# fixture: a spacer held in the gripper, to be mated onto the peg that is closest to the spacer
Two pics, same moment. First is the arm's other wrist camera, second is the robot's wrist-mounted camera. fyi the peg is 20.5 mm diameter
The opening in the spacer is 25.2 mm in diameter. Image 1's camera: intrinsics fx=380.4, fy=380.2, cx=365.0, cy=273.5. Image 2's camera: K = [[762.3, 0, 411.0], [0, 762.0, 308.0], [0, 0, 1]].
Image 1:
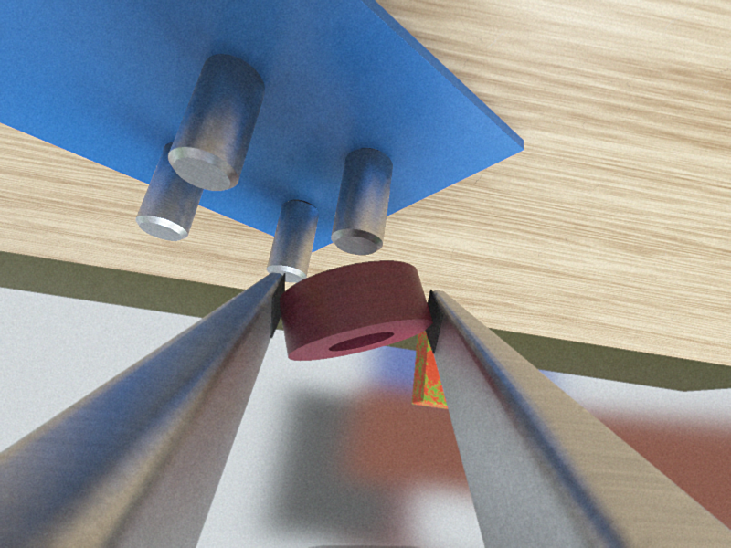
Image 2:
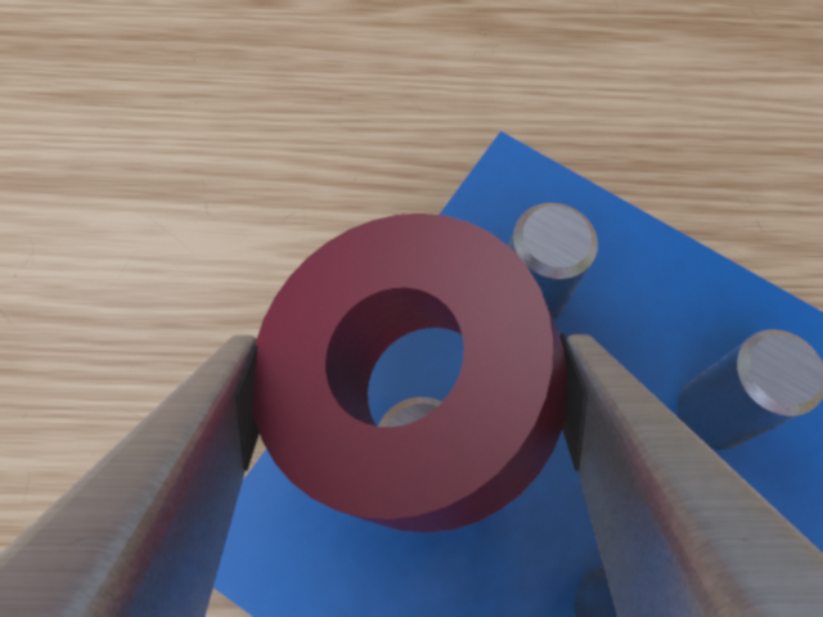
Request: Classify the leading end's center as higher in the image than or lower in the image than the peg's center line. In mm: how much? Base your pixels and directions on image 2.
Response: higher, 7.1 mm

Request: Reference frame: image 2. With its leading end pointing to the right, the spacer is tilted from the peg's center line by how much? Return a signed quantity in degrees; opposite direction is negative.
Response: 21
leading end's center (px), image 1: (349, 289)
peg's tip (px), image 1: (356, 246)
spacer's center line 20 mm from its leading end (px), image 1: (360, 339)
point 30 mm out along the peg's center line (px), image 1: (344, 320)
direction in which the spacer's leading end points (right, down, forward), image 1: [-0.23, -0.92, 0.32]
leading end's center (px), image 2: (428, 388)
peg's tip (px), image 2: (423, 441)
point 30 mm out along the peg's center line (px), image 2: (434, 403)
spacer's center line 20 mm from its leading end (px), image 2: (394, 356)
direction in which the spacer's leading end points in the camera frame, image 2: [0.31, 0.36, 0.88]
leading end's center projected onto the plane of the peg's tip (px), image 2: (422, 408)
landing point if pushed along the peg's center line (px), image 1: (355, 253)
